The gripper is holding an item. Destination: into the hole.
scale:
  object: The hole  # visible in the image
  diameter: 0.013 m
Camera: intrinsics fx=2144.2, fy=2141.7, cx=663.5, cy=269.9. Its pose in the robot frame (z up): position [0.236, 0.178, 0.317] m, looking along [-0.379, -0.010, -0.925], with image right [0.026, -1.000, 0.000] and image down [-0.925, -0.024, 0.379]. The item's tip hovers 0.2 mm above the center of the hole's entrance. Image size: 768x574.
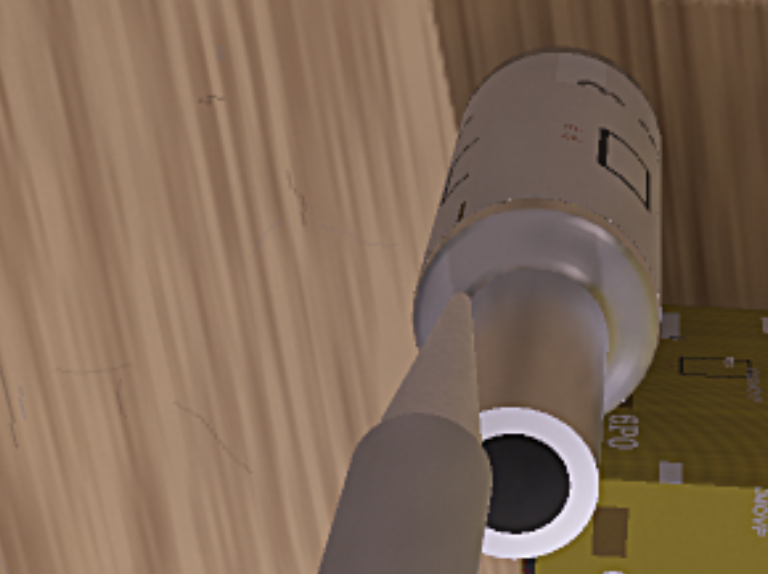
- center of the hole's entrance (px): (513,484)
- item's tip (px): (460,301)
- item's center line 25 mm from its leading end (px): (438,400)
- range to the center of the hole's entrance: 24.8 cm
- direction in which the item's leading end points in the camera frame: [0.00, -0.38, 0.93]
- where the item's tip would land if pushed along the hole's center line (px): (460,301)
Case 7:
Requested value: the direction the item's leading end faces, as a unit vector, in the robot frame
[0.00, 0.00, -1.00]
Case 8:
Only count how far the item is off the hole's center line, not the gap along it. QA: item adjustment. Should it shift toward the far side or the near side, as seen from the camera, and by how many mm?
Far side, 21.5 mm
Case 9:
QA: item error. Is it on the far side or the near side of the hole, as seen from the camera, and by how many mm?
Near side, 21.5 mm
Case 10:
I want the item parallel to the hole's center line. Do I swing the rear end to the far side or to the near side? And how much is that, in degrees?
0 degrees
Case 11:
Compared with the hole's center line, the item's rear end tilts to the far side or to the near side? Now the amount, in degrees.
0 degrees
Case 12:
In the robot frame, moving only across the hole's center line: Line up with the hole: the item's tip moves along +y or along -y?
-y
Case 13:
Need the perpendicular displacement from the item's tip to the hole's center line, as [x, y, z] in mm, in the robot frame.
[-22.7, -5.9, 0.0]
